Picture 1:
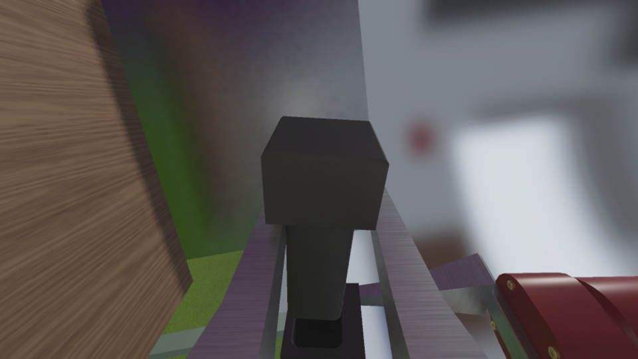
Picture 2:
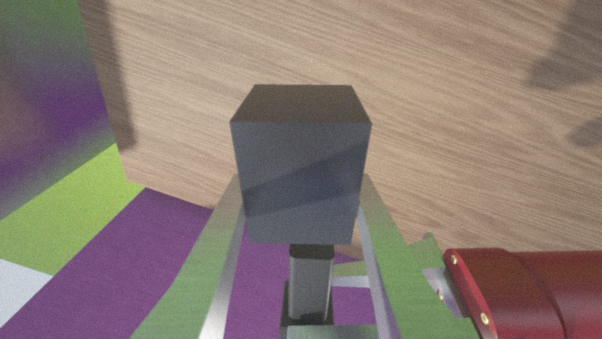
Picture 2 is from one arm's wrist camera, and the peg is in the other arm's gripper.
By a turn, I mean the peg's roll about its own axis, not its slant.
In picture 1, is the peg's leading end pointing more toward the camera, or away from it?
away
